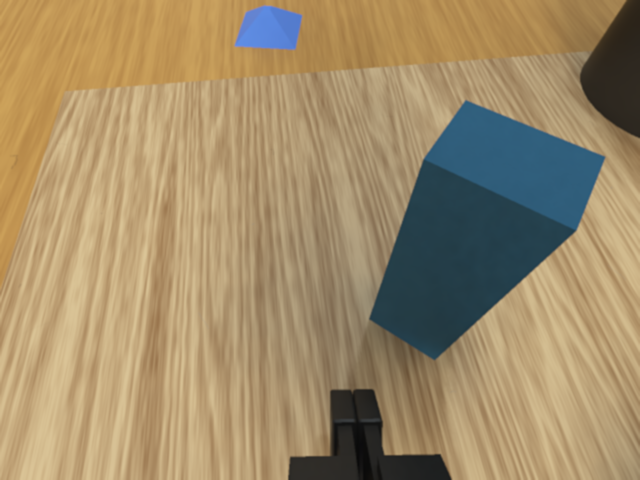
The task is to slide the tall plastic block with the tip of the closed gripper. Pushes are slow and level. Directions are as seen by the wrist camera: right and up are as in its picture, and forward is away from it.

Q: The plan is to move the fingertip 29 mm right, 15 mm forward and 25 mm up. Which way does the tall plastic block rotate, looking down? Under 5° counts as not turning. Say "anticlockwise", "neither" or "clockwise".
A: anticlockwise
